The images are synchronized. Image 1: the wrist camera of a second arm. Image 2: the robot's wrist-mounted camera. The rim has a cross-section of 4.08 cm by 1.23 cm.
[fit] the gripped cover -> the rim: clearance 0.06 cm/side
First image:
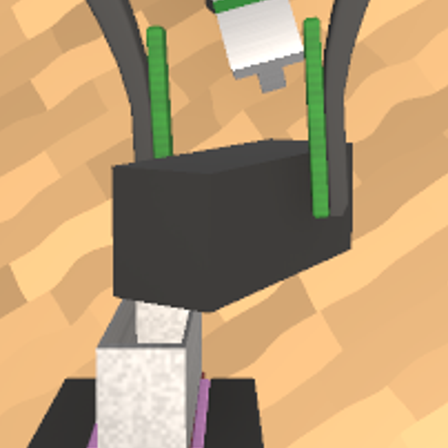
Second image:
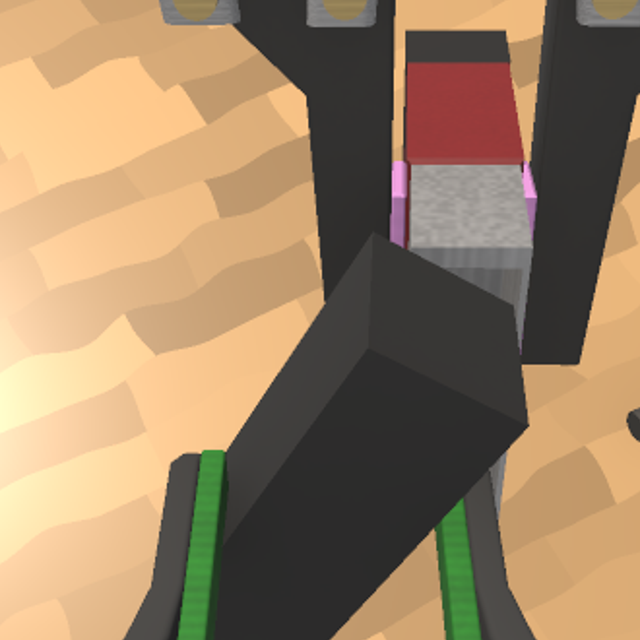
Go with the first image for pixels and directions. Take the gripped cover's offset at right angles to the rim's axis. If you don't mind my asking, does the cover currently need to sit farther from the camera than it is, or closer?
farther

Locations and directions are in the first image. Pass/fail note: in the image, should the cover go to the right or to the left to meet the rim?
To the left

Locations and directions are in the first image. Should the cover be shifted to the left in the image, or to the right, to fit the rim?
It should be shifted to the left.

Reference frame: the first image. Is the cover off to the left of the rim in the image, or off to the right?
It's off to the right.
